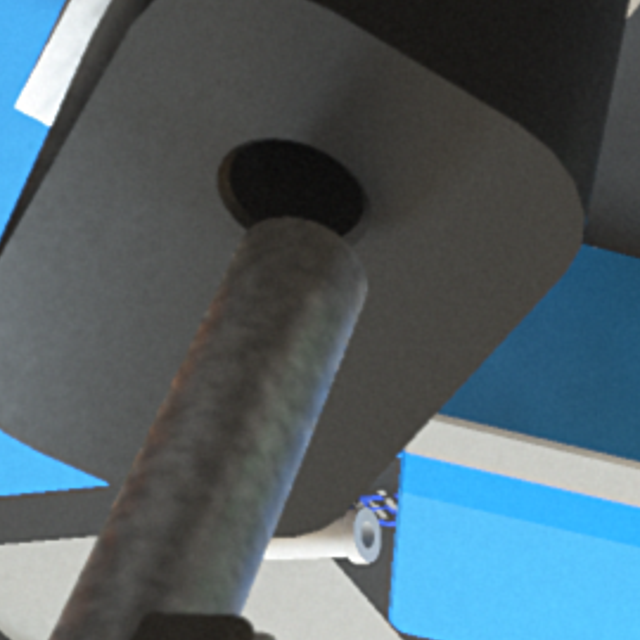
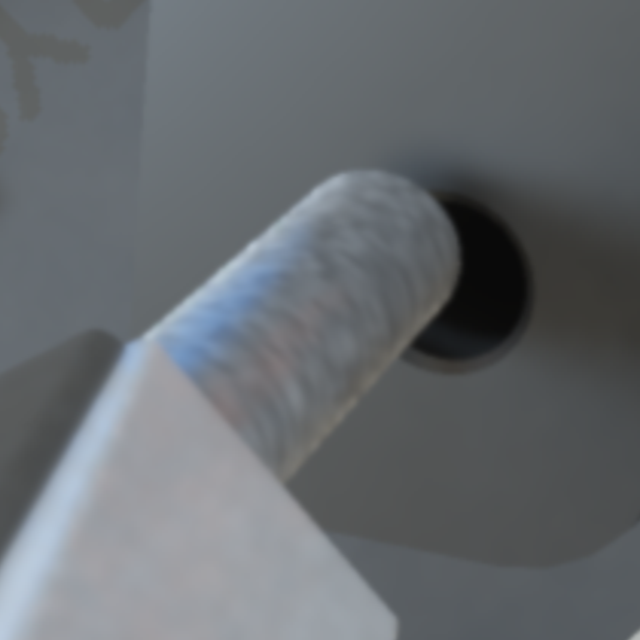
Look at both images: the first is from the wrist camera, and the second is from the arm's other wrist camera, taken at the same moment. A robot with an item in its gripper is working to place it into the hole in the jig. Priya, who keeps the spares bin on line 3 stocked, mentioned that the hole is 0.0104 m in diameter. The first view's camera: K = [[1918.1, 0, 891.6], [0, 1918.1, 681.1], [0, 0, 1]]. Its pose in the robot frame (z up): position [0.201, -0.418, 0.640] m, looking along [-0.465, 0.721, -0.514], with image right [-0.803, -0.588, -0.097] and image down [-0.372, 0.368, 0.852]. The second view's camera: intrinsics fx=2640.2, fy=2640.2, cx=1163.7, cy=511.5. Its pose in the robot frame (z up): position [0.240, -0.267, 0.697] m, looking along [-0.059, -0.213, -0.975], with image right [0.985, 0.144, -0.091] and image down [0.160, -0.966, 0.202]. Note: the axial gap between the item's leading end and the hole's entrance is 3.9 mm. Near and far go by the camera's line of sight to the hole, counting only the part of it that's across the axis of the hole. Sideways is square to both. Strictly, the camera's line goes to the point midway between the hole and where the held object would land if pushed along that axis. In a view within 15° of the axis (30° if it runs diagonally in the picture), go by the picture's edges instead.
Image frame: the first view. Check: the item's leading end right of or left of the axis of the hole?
Right
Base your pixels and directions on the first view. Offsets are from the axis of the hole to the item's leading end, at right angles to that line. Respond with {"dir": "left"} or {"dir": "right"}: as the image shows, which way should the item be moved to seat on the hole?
{"dir": "left"}
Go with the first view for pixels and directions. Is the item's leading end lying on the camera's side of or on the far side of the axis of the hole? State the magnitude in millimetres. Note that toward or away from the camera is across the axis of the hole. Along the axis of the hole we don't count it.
Far side, 3.1 mm
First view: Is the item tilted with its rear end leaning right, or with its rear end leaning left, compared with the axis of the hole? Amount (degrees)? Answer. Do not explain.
Left, 4°
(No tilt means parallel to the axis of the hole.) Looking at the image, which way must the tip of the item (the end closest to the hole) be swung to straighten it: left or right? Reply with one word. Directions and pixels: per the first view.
left
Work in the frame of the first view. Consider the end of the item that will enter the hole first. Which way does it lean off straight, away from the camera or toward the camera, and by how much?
Away from the camera, 7°
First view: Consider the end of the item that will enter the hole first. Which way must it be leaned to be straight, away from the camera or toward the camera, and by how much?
Toward the camera, 7°
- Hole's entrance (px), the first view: [294, 198]
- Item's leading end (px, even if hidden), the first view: [303, 269]
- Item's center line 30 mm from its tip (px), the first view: [192, 525]
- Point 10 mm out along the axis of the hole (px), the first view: [265, 287]
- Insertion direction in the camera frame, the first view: [0.05, -0.82, 0.57]
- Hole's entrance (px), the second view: [443, 283]
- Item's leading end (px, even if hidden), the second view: [379, 248]
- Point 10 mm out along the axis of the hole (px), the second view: [382, 316]
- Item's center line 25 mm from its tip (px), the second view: [234, 391]
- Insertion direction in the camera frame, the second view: [0.11, -0.28, 0.95]
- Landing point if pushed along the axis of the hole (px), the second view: [403, 236]
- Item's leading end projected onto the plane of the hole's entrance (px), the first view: [314, 234]
